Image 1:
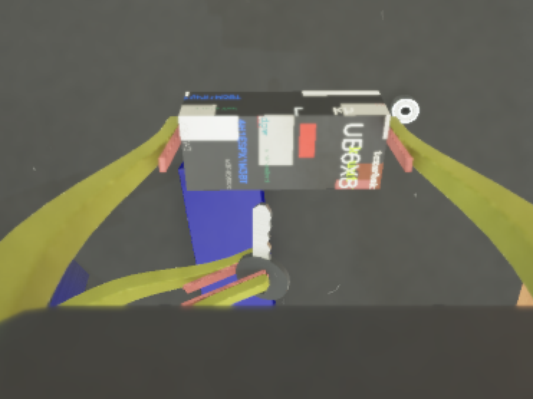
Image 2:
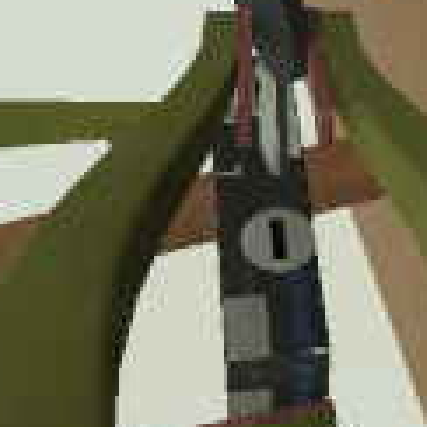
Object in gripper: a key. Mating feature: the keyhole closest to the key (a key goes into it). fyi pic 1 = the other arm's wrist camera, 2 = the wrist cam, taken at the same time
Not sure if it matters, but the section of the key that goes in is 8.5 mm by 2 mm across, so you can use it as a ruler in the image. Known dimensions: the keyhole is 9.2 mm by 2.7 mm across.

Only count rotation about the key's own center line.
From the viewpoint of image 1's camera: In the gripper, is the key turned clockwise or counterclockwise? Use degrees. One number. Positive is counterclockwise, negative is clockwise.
-25
